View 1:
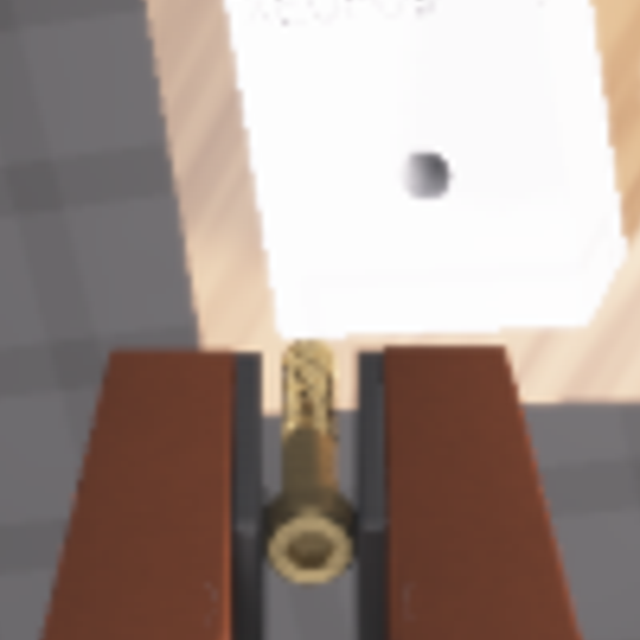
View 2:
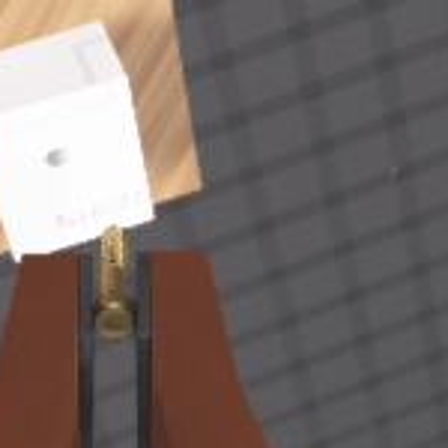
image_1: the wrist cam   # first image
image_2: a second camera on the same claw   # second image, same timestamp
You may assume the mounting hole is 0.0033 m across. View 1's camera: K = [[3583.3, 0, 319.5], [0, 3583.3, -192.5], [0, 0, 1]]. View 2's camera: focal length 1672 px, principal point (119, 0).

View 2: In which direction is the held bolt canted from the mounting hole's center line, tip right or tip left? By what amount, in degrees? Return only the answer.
12.1° right

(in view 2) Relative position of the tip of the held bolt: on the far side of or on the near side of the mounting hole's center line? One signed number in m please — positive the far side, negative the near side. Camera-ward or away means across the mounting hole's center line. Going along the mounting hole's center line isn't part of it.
-0.003

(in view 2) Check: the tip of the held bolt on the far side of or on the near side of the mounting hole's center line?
near side

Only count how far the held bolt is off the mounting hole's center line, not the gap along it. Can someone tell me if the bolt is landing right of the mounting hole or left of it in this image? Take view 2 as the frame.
It's landing right of it.

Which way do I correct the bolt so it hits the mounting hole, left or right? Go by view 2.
left

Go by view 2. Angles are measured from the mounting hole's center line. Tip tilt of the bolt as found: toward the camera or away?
As found, the tip is tilted 15.2° away from the camera.

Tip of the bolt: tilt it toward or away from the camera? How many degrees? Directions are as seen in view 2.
Toward, 15.2°
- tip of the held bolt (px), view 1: (308, 359)
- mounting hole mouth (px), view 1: (425, 175)
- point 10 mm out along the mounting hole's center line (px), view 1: (382, 234)
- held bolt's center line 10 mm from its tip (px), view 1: (309, 468)
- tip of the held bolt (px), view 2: (113, 234)
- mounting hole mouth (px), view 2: (58, 157)
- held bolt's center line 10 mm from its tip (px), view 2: (114, 284)
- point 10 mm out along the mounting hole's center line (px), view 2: (79, 210)
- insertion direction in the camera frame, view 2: [-0.28, -0.57, 0.77]
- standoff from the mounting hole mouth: 0.019 m
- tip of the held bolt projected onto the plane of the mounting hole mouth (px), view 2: (71, 130)
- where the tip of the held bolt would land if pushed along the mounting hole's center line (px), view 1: (395, 237)

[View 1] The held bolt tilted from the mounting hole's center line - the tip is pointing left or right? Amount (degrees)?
15.7° left
